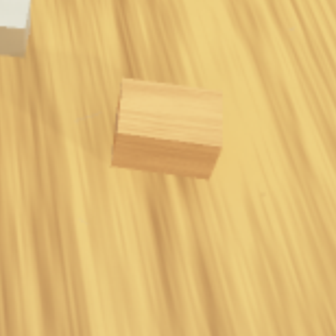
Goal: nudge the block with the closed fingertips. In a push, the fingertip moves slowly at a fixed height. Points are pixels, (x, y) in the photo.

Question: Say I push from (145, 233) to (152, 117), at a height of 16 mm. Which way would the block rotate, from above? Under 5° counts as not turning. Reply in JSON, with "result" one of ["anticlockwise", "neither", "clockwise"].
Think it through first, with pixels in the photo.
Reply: In the photo, it goes mostly up.
The center of mass is at (166, 129). Projected to the push's height, it's at (167, 125).
The push's line passes left of the center of mass.
Pushing up, left of the center of mass, turns it clockwise.
Answer: {"result": "clockwise"}
